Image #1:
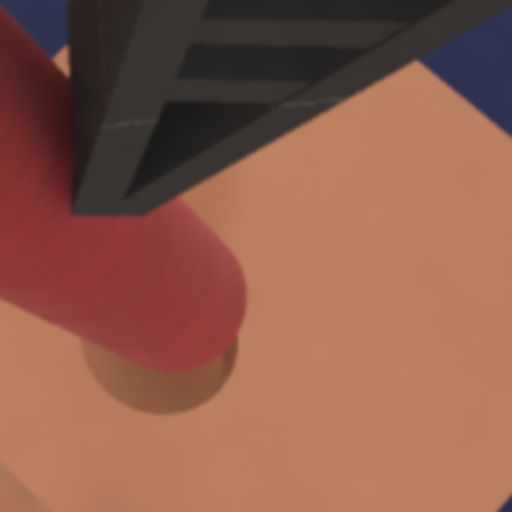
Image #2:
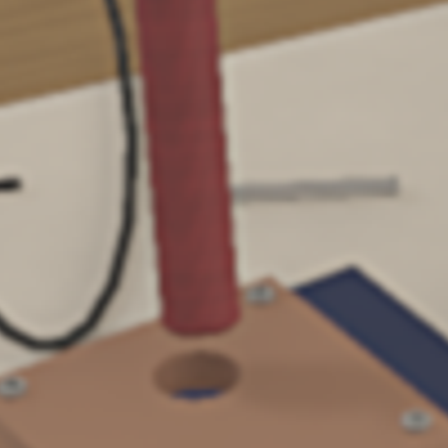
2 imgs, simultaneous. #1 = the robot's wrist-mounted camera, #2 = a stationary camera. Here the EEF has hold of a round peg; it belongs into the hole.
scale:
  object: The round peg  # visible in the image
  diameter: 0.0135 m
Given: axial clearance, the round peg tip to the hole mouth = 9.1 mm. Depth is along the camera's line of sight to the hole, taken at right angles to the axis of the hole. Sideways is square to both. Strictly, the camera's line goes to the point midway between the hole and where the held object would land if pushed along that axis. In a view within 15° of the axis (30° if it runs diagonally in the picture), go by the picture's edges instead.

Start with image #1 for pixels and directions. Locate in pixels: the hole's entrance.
(159, 336)

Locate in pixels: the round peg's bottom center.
(173, 298)

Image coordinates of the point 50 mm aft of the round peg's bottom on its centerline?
(29, 194)

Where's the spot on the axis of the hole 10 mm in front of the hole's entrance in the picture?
(176, 309)

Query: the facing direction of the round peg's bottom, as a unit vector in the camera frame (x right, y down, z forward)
[0.35, 0.20, 0.92]

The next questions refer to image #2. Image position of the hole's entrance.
(196, 375)

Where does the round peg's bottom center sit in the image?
(201, 330)

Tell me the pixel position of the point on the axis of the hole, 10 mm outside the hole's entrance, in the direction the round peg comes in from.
(194, 325)

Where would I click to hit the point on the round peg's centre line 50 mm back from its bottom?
(178, 36)

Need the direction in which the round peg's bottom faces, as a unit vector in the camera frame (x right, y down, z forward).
[0.04, 0.98, 0.18]

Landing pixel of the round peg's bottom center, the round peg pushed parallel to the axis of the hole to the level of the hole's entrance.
(203, 375)

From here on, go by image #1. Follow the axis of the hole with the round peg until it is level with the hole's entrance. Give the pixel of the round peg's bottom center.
(158, 324)

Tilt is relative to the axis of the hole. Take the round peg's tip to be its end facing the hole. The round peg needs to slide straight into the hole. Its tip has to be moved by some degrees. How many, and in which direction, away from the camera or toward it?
17 degrees, toward the camera.

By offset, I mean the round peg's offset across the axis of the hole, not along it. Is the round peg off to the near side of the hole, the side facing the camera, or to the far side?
far

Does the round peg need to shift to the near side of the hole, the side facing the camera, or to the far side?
near

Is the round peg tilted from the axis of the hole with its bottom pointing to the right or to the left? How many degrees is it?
right, 12 degrees

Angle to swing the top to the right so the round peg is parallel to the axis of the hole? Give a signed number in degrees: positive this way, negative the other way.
12

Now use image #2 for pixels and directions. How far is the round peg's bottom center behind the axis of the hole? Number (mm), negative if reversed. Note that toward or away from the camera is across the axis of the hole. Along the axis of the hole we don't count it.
-0.3

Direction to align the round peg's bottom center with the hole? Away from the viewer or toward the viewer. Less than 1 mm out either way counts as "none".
none
